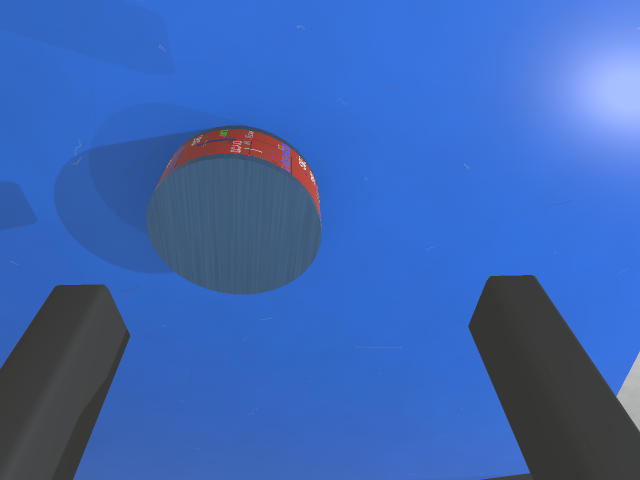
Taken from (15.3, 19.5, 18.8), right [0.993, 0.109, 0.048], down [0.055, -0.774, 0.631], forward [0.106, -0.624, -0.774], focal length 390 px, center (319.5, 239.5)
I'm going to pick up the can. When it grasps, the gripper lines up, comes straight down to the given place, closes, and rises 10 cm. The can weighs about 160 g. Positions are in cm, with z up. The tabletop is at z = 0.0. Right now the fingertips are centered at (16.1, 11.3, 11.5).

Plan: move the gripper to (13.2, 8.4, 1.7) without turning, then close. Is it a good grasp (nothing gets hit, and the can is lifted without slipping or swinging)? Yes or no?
Yes
